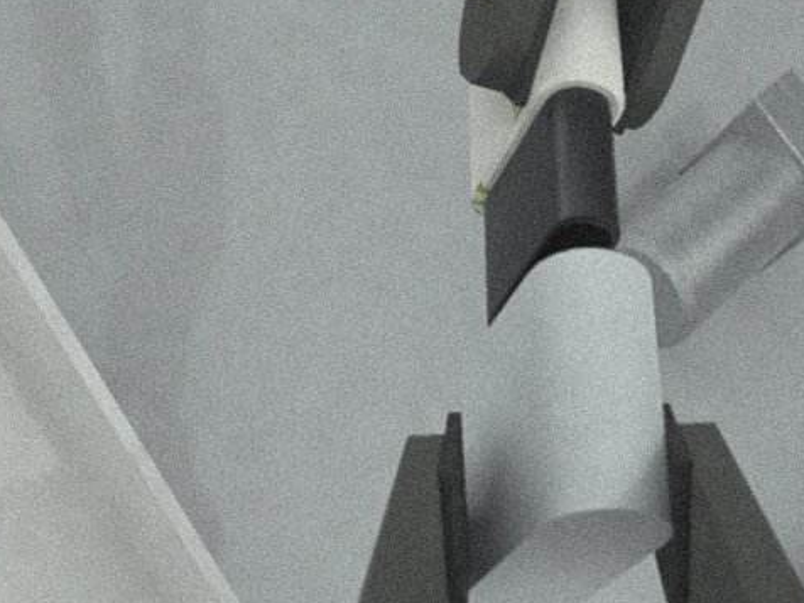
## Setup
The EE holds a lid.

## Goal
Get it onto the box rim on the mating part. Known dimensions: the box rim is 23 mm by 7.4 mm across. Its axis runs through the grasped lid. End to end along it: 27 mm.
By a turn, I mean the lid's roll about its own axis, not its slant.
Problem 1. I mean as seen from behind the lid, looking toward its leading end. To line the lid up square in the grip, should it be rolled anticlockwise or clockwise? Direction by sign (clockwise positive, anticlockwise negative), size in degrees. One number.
-25
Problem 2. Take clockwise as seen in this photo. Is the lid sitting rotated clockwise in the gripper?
Yes
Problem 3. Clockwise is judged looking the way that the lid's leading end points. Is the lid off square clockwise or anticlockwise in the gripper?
Clockwise
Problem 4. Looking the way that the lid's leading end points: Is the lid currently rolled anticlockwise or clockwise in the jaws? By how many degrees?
Clockwise, 25°
